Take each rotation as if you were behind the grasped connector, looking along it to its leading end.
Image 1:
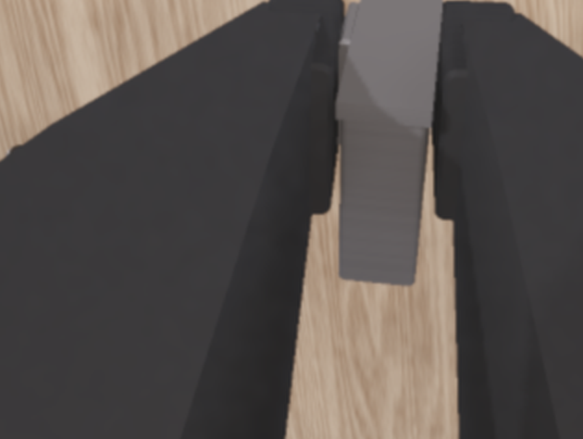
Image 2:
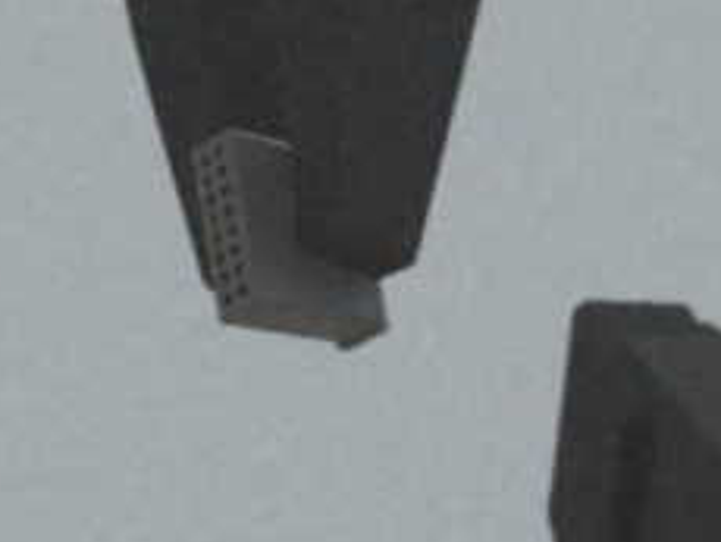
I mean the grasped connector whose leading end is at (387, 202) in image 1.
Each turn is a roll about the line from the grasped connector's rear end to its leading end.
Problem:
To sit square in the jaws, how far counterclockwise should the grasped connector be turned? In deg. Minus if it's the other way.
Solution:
4
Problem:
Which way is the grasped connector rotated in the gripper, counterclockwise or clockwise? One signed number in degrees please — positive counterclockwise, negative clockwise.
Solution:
-4
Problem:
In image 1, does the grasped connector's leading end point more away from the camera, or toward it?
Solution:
away
